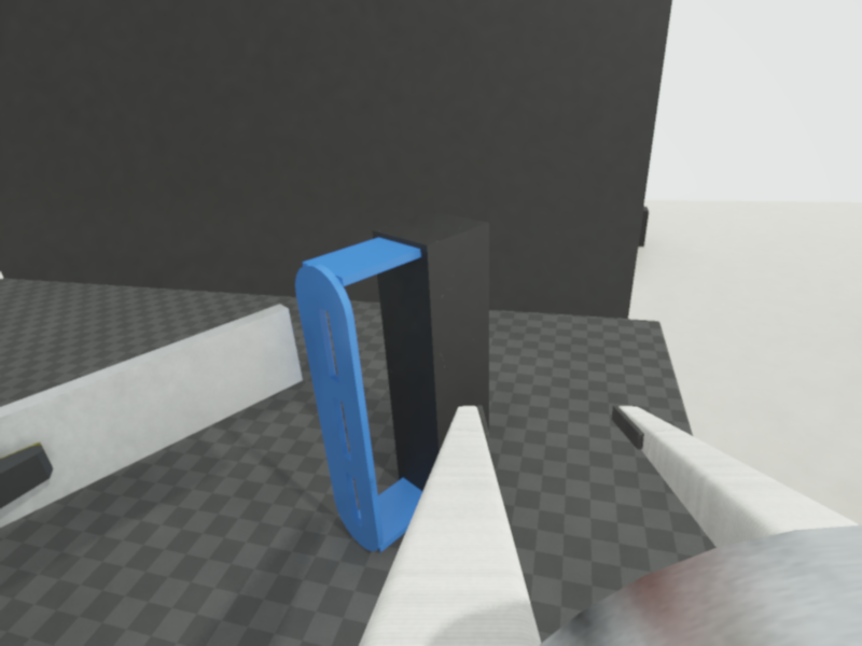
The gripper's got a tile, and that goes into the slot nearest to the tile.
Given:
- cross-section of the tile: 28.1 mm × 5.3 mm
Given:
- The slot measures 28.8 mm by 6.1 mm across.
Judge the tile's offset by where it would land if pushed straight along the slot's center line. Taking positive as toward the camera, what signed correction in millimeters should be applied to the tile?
+2.8 mm

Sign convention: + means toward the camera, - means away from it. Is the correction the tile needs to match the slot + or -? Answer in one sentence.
The correction is +.

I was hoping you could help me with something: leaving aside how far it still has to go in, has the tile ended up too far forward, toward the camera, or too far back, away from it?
back

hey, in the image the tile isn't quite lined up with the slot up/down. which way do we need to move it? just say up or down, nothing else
down

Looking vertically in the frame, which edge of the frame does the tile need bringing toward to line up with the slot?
The bottom edge
